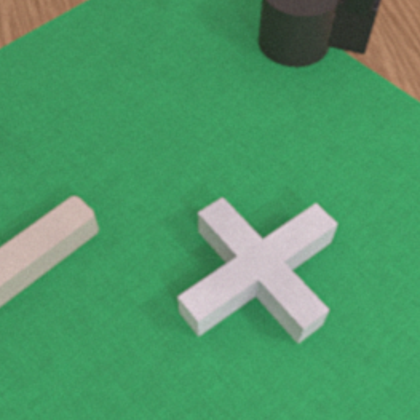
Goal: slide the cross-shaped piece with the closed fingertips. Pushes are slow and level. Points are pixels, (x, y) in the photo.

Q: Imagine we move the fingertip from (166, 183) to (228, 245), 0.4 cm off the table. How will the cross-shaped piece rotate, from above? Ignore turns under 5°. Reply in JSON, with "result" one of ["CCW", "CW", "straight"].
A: {"result": "straight"}
